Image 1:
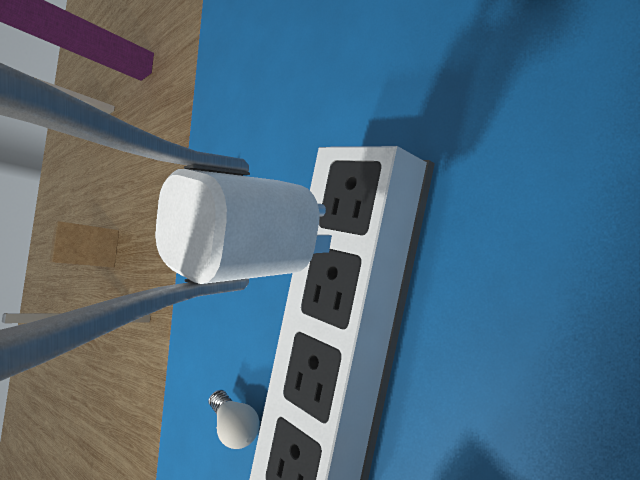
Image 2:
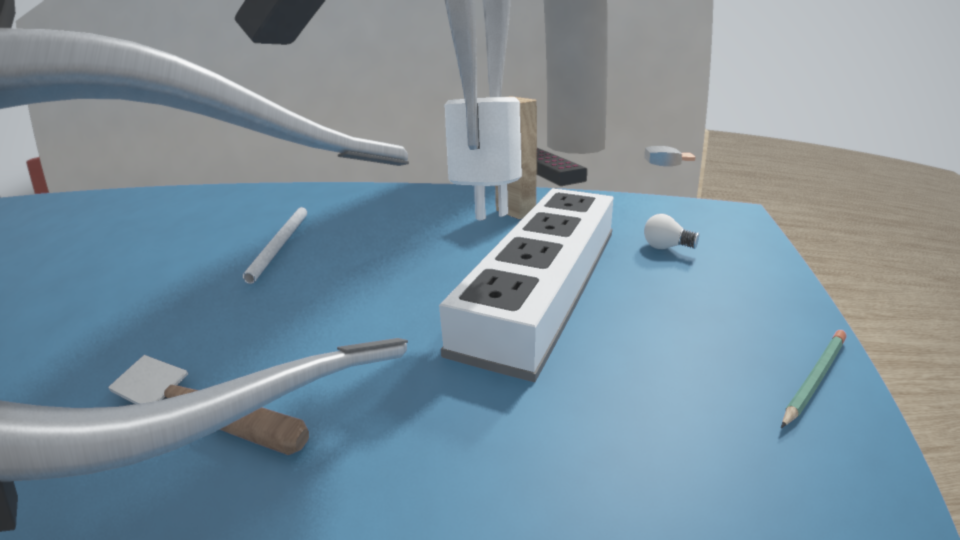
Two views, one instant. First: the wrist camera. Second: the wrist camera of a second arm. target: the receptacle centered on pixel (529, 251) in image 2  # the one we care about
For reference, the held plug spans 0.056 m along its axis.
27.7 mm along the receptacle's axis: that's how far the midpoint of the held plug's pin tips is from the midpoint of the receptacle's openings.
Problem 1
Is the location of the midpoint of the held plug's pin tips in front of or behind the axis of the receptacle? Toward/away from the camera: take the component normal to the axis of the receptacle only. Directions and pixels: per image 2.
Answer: In front
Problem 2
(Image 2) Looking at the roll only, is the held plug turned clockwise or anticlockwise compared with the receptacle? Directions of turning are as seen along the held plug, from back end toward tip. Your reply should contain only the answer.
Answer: Clockwise
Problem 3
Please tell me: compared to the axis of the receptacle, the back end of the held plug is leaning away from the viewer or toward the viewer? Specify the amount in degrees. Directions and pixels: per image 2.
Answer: 10° away
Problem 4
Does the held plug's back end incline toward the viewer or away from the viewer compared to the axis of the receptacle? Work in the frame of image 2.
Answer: Away
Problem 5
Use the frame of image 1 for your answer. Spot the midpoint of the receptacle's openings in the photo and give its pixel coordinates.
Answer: (329, 285)
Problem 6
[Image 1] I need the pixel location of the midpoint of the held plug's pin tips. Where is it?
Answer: (319, 225)
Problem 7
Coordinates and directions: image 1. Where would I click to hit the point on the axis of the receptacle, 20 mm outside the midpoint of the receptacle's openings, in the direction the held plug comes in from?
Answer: (296, 282)
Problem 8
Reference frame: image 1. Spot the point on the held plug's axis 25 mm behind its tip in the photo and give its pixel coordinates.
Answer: (269, 225)
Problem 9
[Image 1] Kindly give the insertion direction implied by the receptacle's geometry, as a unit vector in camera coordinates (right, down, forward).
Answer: [0.68, 0.14, 0.72]
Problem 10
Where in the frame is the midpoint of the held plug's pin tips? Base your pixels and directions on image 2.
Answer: (486, 216)
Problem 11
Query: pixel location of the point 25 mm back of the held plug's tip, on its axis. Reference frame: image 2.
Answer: (484, 164)
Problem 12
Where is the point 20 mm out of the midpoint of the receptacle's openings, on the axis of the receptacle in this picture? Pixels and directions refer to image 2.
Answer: (530, 217)
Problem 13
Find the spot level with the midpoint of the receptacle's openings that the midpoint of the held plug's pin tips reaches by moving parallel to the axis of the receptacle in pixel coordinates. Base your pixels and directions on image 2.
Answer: (488, 267)
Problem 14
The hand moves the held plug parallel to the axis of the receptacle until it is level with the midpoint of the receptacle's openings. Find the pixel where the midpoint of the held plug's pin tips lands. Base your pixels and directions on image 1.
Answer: (364, 236)
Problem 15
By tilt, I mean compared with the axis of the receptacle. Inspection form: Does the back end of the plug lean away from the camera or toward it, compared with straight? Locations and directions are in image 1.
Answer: The back end leans 4° toward the camera.
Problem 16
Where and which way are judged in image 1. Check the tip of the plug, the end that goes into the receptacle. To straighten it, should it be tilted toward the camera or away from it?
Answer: Toward the camera
